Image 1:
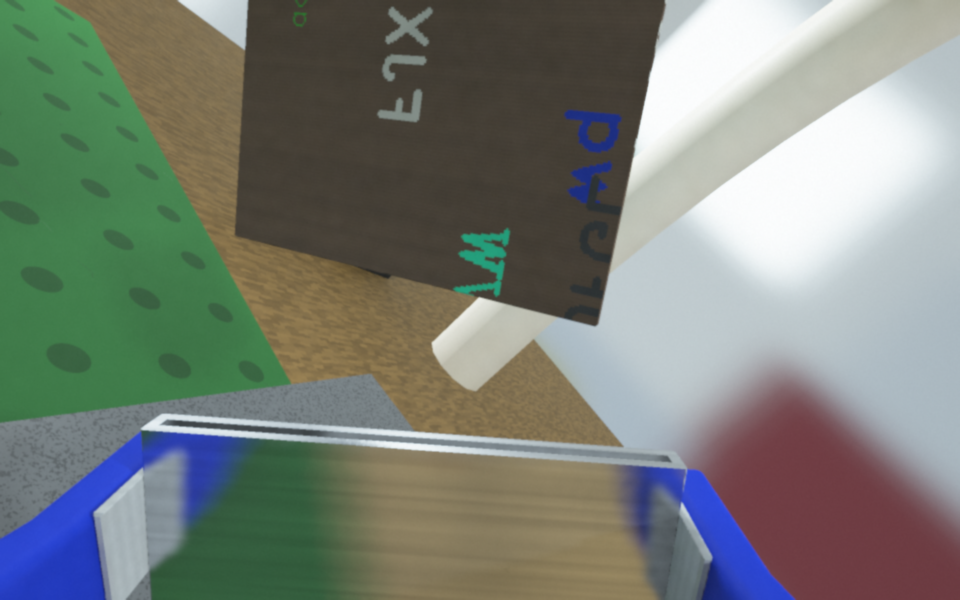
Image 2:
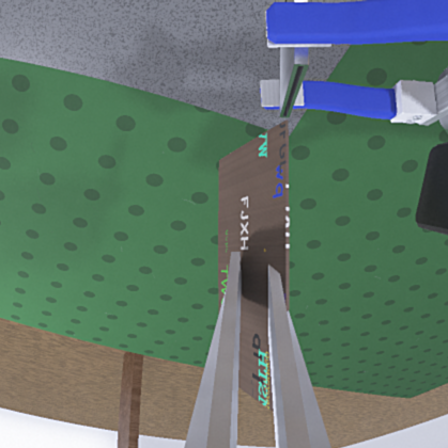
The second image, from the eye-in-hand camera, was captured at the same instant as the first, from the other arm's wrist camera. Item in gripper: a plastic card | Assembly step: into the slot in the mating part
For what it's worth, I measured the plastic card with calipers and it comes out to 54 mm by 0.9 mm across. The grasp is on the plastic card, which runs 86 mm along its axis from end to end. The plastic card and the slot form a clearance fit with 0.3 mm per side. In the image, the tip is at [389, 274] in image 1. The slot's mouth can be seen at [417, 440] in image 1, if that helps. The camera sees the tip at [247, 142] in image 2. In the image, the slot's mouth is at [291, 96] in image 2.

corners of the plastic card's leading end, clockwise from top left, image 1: [241, 238], [246, 237], [585, 322], [583, 324]
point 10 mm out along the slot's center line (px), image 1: [422, 351]
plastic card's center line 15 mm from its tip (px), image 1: [404, 154]
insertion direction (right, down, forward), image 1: [-0.08, 0.98, 0.20]
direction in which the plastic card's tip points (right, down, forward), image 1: [-0.15, 0.96, 0.21]
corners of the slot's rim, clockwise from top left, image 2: [297, 66], [303, 67], [286, 116], [282, 116]
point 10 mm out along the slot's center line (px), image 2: [291, 124]
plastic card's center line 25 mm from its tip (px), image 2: [247, 215]
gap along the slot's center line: 15.4 mm
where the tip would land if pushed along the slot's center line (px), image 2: [248, 100]
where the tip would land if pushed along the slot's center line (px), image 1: [385, 388]
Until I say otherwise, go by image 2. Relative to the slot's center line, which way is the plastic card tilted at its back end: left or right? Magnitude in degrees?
0.9° right
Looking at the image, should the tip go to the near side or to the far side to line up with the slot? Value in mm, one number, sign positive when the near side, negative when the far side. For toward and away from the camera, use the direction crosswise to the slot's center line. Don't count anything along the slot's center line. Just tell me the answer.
5.5
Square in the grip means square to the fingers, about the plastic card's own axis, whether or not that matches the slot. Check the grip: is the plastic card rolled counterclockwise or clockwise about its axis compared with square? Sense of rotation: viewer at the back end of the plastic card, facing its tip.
clockwise
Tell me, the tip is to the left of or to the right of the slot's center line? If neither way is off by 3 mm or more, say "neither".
left
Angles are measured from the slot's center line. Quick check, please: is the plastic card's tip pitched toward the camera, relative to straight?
No
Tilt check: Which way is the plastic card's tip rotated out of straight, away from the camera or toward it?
The tip is rotated 4.5° away from the camera.
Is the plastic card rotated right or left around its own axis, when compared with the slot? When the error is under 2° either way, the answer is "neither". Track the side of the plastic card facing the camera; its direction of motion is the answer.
right
